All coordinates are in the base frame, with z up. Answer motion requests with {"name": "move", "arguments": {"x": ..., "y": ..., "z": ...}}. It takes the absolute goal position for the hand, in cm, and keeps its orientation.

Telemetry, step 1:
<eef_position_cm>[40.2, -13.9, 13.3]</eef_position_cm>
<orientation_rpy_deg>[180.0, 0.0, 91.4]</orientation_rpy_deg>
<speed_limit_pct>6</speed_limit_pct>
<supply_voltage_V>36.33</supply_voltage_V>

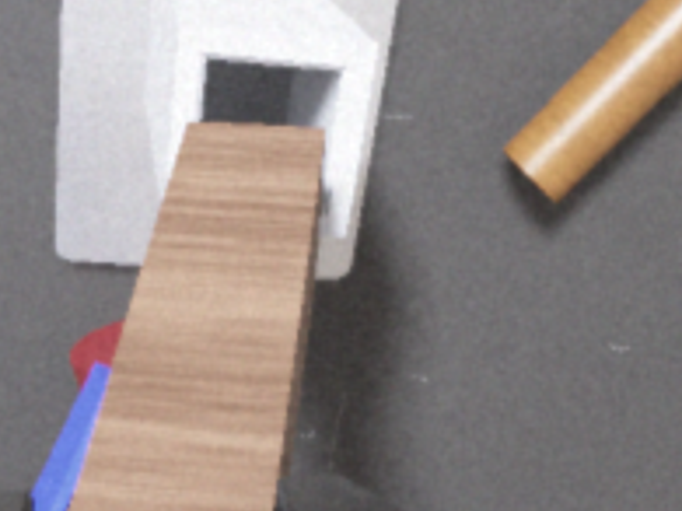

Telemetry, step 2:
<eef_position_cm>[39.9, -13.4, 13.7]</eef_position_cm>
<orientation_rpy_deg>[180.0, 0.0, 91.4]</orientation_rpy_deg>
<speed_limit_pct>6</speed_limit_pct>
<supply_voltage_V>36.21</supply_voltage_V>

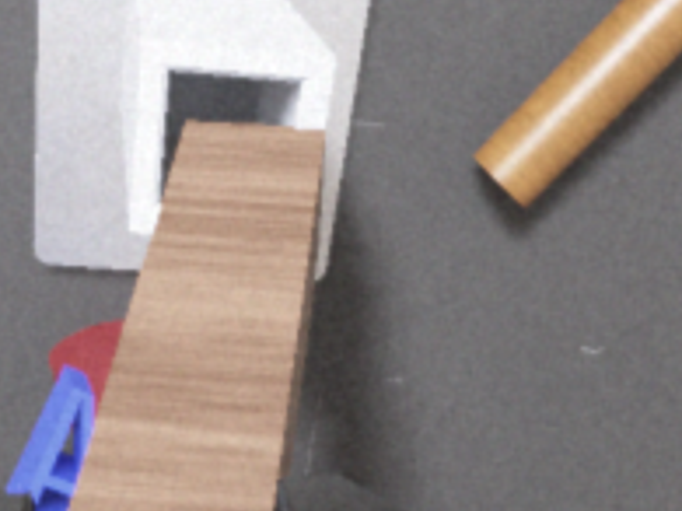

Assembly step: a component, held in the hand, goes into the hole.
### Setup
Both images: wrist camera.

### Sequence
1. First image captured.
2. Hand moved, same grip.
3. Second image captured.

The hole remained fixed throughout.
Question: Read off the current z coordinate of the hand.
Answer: 13.7

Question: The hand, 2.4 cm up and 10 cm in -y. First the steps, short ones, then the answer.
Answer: Now at [39.9, -13.4, 13.7]
Move by [0.0, -10.0, 2.4]
x: 39.9 + 0.0 = 39.9
y: -13.4 - 10.0 = -23.4
z: 13.7 + 2.4 = 16.1
So: {"name": "move", "arguments": {"x": 39.9, "y": -23.4, "z": 16.1}}

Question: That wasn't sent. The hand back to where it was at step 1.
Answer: {"name": "move", "arguments": {"x": 40.2, "y": -13.9, "z": 13.3}}
